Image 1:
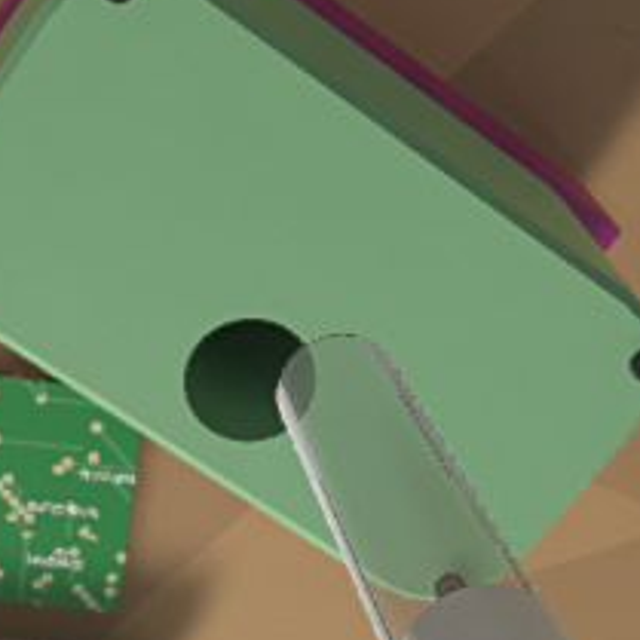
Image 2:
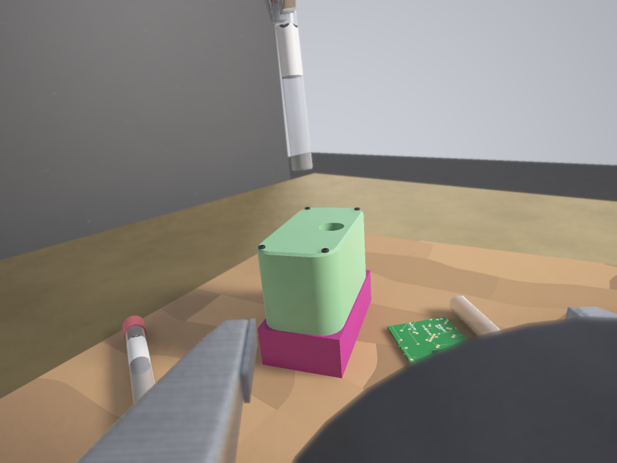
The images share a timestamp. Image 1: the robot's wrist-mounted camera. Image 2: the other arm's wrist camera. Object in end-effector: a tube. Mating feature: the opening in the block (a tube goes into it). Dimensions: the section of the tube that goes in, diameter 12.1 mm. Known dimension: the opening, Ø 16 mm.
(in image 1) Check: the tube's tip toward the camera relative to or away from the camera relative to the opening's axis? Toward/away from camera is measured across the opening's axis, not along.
Toward
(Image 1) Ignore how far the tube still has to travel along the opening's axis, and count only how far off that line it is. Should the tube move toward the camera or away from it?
away
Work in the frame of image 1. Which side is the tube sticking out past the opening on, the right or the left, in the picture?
right
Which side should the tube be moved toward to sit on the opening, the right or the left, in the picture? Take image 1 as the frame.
left
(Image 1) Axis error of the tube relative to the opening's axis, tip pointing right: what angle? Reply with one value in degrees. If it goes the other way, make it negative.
-5
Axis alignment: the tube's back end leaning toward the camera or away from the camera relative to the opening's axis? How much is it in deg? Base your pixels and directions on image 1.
Away, 1°
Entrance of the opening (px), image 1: (249,381)
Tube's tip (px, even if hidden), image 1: (336,387)
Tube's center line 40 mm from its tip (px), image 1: (436,577)
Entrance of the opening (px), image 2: (331,226)
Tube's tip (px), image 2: (302,169)
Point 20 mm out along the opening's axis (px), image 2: (329,195)
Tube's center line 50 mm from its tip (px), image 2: (292,81)
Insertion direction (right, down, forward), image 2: [0.09, 0.94, 0.32]
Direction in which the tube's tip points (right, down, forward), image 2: [0.11, 0.97, 0.23]
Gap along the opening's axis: 36.8 mm
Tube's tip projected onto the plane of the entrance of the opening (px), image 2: (307,227)
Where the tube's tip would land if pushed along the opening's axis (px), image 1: (305,271)
